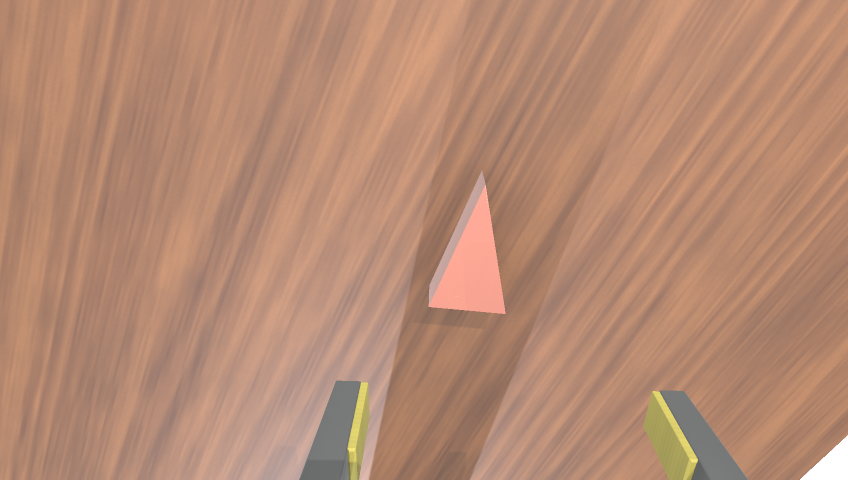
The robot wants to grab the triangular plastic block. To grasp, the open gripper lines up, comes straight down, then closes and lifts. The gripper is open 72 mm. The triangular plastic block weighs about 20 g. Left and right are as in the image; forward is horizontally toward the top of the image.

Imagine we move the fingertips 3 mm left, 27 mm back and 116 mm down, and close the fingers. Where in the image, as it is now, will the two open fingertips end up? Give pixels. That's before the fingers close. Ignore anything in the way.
[395, 277] and [543, 281]

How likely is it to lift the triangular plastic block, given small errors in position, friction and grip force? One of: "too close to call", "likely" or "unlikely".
likely

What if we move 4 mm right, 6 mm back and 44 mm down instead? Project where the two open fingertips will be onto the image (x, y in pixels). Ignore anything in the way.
[398, 324] and [609, 330]

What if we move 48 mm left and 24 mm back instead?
[204, 464] and [459, 472]

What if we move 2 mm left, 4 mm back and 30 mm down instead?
[374, 344] and [602, 351]

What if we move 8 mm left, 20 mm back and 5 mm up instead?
[341, 468] and [610, 477]

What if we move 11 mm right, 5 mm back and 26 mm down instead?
[415, 354] and [649, 361]

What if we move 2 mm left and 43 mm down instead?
[379, 310] and [594, 316]

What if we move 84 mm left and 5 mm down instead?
[66, 381] and [328, 389]

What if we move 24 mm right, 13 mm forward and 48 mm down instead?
[456, 271] and [673, 277]
